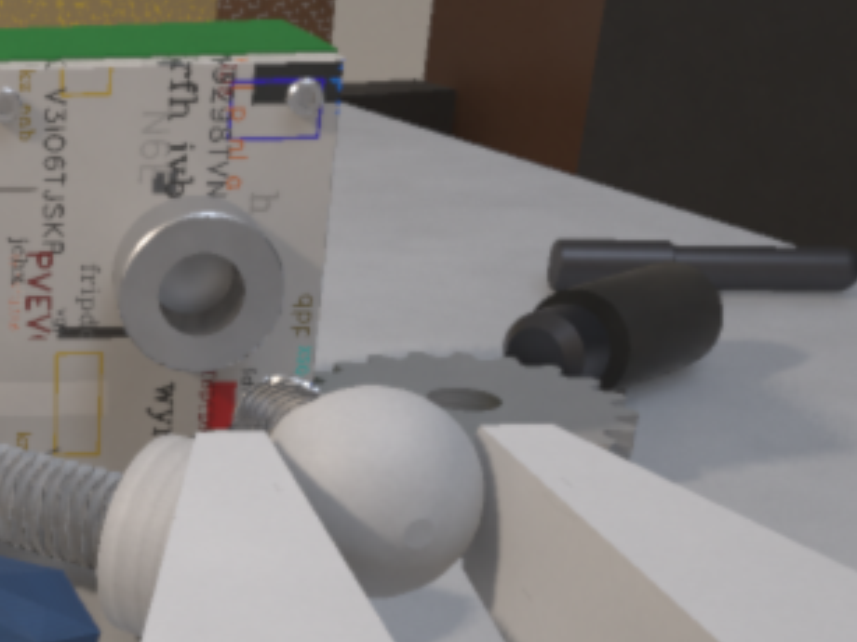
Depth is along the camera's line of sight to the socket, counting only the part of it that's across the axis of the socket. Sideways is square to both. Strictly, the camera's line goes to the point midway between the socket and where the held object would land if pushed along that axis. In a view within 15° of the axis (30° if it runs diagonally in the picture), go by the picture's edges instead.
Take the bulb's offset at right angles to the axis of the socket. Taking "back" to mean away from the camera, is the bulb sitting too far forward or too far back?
too far back
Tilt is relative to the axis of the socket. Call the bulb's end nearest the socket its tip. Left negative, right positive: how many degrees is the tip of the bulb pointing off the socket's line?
-11°
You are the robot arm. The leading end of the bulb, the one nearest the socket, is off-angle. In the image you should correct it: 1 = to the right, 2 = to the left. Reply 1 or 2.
1
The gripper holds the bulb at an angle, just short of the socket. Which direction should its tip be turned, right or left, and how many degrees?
Right, 11 degrees
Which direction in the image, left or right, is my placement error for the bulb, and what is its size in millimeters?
Right, 1.3 mm
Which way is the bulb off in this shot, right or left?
It's off to the right.
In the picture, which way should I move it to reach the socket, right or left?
left
